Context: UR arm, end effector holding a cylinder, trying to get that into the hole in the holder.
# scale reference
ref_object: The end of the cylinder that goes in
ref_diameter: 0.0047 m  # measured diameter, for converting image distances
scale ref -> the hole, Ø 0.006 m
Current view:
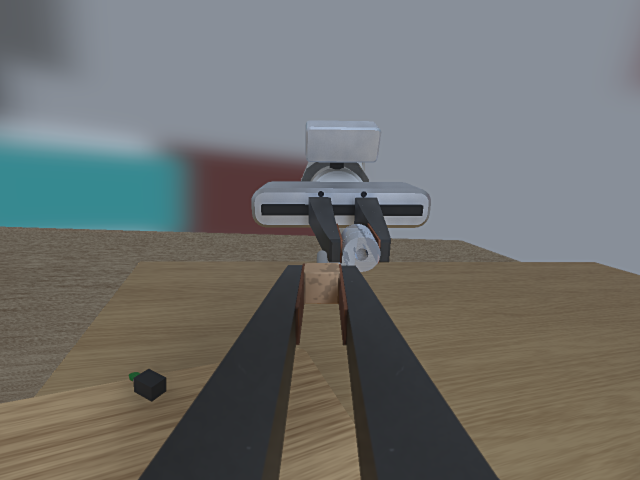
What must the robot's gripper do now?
Move the cylinder 17.8 mm right and 3.9 mm to the far side. Then slide it straight in.
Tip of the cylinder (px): [322, 255]
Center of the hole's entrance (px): [361, 254]
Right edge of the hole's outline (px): [368, 253]
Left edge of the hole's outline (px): [355, 255]
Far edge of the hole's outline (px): [362, 260]
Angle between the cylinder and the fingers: 0°
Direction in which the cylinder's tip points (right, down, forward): [0.01, -0.30, 0.95]
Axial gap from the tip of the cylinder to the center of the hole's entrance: 2.2 mm
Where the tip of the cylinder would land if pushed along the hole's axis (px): [322, 253]
